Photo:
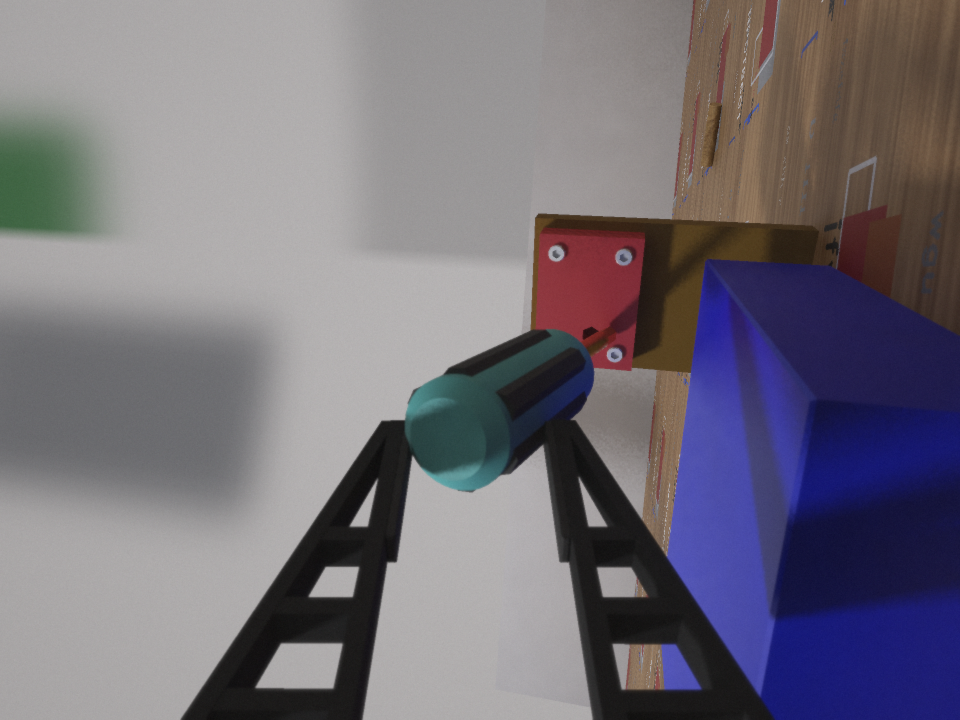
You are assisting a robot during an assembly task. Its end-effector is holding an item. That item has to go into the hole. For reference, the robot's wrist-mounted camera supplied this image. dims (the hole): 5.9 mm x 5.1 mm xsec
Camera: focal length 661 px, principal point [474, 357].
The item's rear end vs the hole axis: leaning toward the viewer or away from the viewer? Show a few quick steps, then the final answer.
Leading end at [609, 334]
50 mm back along its center line: [554, 370]
If it were straight, that would be at [602, 404]
The difference has a component of 24.5 px toward the viewer
At about 3.79 px/mm, that's 24.5 / 3.79 = 6.5 mm
Its rear end leans asin(6.5 / 50) = 7° that way, so its leading end points away from the viewer
=> toward
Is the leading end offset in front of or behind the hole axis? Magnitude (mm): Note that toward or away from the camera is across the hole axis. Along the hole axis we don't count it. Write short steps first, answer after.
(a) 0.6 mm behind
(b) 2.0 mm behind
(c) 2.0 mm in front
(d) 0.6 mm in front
Leading end at [609, 334], hole at [590, 335]
Gap along the axis ≈ 2.8 mm
Pushed straight in, it lands at [609, 331]
Its miss has a component of 6.1 px toward the viewer
Scale that way ≈ 3.01 px/mm
Offset = 6.1 / 3.01 = 2.0 mm
=> c
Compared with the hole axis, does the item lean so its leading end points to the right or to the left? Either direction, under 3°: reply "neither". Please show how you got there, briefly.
Leading end at [609, 334]
50 mm back along its center line: [554, 370]
If it were straight, that would be at [602, 404]
The difference has a component of 52.0 px to the left
At about 4.21 px/mm, that's 52.0 / 4.21 = 12.4 mm
Its rear end leans asin(12.4 / 50) = 14° that way, so its leading end points to the right
=> right
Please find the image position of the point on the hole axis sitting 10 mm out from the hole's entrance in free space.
[588, 346]
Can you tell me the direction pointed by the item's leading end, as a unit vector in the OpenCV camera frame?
[0.44, -0.20, 0.87]
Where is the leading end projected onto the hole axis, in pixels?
[590, 338]
